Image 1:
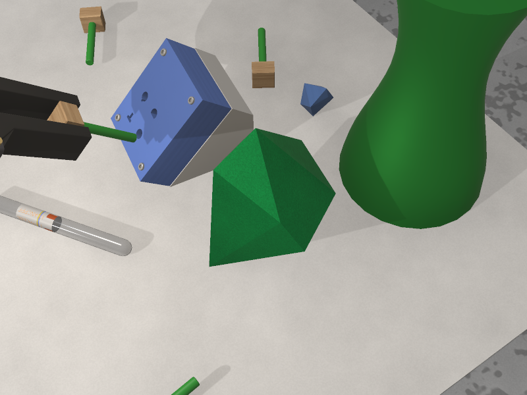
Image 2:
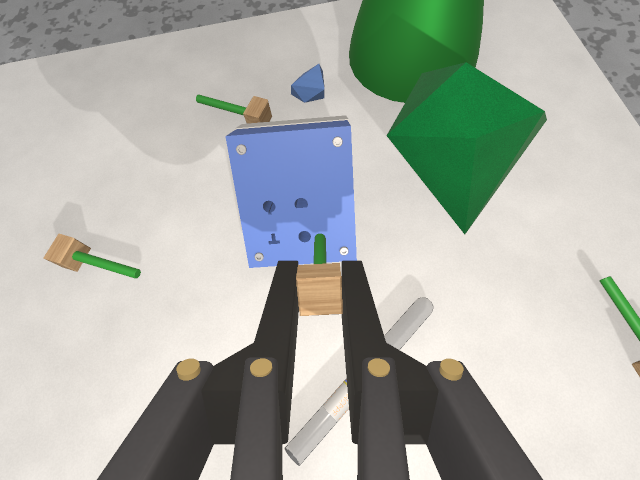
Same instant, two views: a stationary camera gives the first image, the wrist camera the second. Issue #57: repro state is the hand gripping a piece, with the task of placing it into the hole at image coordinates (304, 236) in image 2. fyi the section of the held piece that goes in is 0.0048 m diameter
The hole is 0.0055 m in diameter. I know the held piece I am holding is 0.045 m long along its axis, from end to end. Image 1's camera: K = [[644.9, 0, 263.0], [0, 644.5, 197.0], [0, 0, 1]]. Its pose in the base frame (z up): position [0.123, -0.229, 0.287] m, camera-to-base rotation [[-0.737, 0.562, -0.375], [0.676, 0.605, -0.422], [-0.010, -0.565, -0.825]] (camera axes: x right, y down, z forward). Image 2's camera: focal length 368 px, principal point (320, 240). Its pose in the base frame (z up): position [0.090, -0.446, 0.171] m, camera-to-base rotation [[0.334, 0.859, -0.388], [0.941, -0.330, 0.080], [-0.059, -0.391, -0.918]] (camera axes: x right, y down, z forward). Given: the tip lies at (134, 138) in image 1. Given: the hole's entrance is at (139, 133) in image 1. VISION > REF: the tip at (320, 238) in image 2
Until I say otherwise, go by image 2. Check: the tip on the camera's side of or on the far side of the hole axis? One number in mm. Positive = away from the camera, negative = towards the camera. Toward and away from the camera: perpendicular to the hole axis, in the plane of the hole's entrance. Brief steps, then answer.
Image 2: tip at (320, 238), hole at (304, 236)
Image 1: tip at (134, 138), hole at (139, 133)
Let g be the gap along the axis, d the offset away from image 2's camera, and s the offset to the right in image 2
s ≈ 6.6 mm
In image 2 it looks 0.1 mm out along the axis: 0.4 g + 0.91 d - 0.05 s = 0.1
In image 1 it looks 1.9 mm out along the axis: 0.81 g + 0.41 d - 0.42 s = 1.9
Solving: g = 7.1 mm, d = -2.7 mm
Answer: -2.7
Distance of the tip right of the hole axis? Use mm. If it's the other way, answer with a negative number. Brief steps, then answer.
Tip at (320, 238), hole at (304, 236)
Gap along the axis ≈ 7.1 mm
Pushed straight in, it lands at (320, 231)
Its miss has a component of 15.2 px right
Scale that way ≈ 2.3 px/mm
Offset = 15.2 / 2.3 = 6.6 mm
Answer: 6.6
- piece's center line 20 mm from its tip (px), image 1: (101, 130)
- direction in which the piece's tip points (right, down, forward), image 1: [0.67, 0.11, 0.74]
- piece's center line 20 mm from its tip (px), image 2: (320, 260)
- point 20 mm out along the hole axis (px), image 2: (302, 257)
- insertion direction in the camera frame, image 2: [0.00, -0.41, 0.91]
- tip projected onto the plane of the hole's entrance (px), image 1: (145, 140)
